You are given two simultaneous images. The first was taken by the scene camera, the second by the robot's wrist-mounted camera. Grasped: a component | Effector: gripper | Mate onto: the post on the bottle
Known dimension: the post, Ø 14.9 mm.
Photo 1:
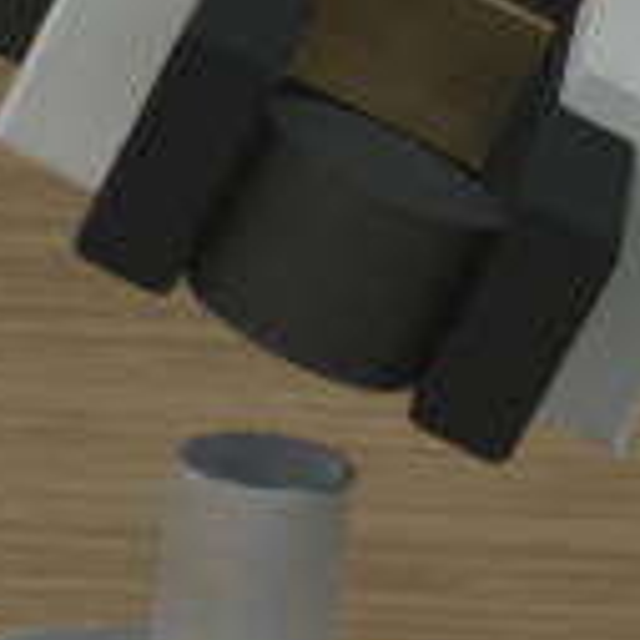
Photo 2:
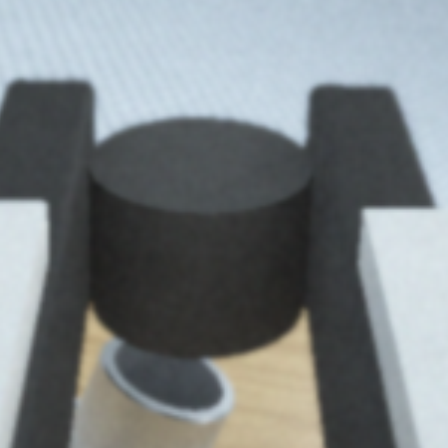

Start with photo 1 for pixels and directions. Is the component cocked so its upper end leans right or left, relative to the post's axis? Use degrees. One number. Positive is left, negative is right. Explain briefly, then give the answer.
Lower end at (298, 326)
10 mm back along its center line: (354, 220)
If it were straight, that would be at (312, 208)
The difference has a component of 43.5 px right
At about 12.61 px/mm, that's 43.5 / 12.61 = 3.4 mm
Its upper end leans asin(3.4 / 10) = 20° that way, so its lower end points left
Final answer: -20

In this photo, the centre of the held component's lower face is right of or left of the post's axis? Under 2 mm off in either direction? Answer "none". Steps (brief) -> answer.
Lower end at (298, 326), post at (265, 461)
Gap along the axis ≈ 10.7 mm
Pushed straight on, it lands at (282, 451)
Its miss has a component of 16.2 px right
Scale that way ≈ 12.41 px/mm
Offset = 16.2 / 12.41 = 1.3 mm
Final answer: none

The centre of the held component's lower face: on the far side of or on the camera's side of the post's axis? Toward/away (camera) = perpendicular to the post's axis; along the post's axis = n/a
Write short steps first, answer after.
Photo 1: lower end at (298, 326), post at (265, 461)
Photo 2: lower end at (197, 302), post at (169, 374)
Let g be the gap along the axis, d the offset away from photo 1's camera, and s the offset to the right in photo 1
s ≈ 1.3 mm
In photo 1 it looks 11.1 mm out along the axis: 0.95 g + 0.33 d = 11.1
In photo 2 it looks 7.5 mm out along the axis: 0.86 g - 0.49 d - 0.14 s = 7.5
Solving: g = 10.6 mm, d = 3.0 mm
Final answer: Far side
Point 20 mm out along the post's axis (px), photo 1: (293, 225)
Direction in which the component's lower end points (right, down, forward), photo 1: [-0.40, 0.83, 0.39]
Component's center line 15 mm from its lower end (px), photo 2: (201, 164)
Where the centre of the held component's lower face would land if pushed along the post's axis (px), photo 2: (158, 387)

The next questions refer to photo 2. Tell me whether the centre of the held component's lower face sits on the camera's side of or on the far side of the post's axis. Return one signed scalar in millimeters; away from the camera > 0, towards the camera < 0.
-3.3

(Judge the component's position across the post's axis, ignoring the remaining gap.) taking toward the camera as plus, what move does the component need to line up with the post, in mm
-3.3 mm
